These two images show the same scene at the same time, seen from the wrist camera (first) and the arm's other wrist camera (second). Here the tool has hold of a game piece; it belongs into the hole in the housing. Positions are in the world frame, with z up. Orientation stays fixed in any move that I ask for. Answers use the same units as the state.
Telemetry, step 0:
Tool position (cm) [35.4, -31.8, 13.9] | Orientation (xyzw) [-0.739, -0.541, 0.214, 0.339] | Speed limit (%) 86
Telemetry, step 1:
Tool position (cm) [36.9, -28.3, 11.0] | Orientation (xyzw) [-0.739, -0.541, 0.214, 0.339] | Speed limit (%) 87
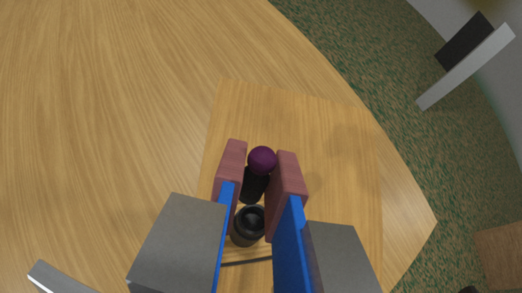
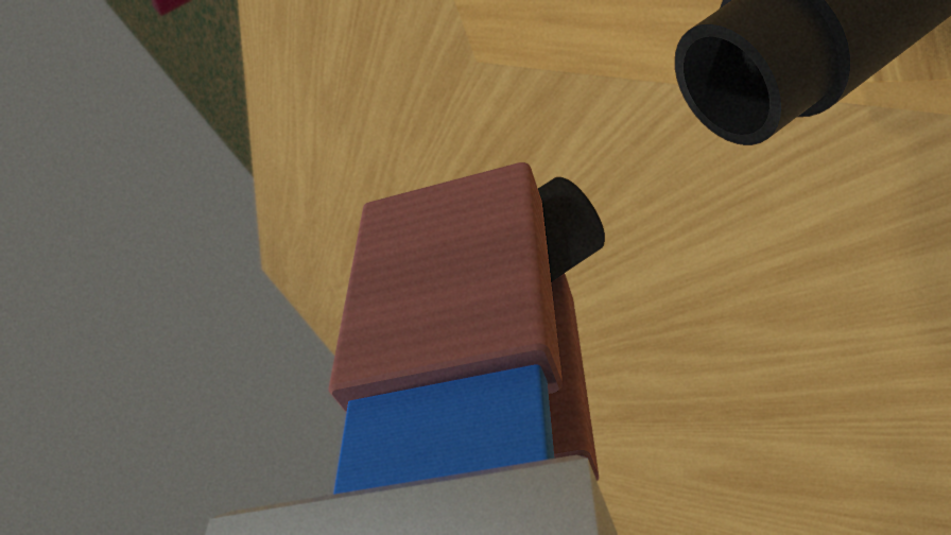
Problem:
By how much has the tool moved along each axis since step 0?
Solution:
[1.5, 3.5, -2.9]
